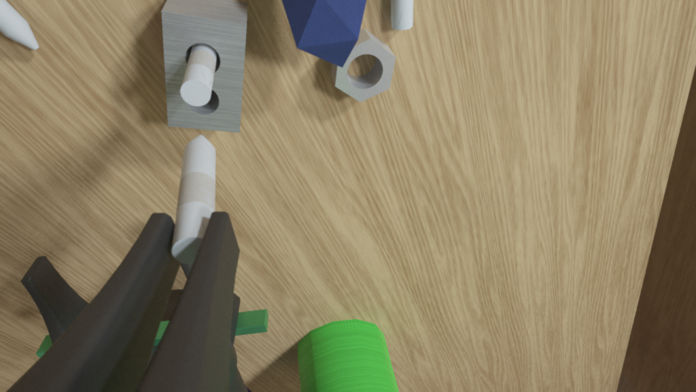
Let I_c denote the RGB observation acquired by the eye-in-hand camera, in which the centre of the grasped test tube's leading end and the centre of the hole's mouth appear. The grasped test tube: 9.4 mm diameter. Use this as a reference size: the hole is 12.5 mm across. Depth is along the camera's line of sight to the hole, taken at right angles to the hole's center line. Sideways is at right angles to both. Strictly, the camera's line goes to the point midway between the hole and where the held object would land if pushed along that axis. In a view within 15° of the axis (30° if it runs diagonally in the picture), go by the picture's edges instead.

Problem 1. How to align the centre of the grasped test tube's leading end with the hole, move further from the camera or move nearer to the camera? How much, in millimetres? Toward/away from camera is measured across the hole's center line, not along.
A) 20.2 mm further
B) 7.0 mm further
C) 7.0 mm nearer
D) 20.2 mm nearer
B

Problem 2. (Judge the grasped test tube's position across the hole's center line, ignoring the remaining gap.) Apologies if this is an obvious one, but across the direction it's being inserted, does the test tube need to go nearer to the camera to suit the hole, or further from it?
further

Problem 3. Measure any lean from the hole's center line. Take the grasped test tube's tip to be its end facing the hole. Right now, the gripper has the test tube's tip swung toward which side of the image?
Left
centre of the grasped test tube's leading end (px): [200, 137]
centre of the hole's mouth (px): [202, 100]
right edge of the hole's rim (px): [219, 104]
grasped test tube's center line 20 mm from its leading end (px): [198, 174]
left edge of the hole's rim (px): [186, 96]
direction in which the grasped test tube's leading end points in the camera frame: [-0.23, -0.64, 0.74]
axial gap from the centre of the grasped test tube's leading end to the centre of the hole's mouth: 38.0 mm
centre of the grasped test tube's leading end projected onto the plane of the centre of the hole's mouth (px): [209, 85]
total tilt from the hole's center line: 3°
